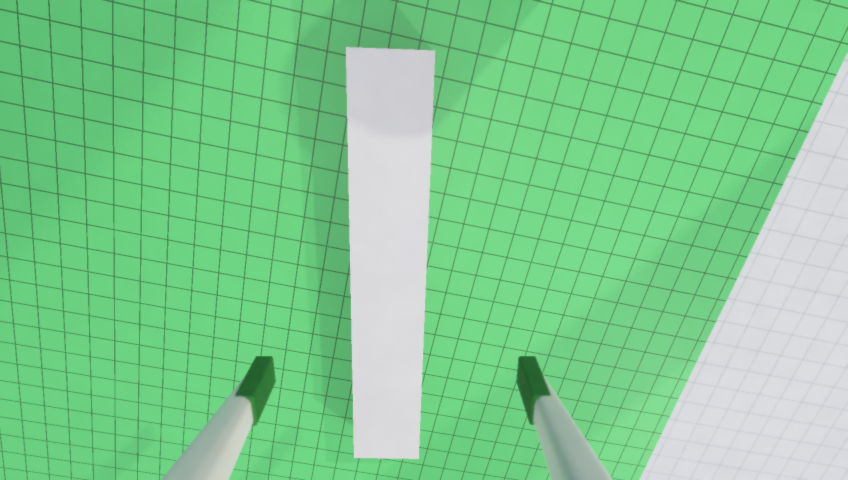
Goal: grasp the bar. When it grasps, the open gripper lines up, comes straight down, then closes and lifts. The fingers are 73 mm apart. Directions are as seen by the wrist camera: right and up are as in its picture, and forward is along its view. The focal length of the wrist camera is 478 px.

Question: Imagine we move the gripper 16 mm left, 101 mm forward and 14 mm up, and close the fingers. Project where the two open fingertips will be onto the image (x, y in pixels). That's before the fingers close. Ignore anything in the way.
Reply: (305, 288) and (448, 288)

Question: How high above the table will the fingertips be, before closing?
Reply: 7 mm

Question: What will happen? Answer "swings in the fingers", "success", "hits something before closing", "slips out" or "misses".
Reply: success
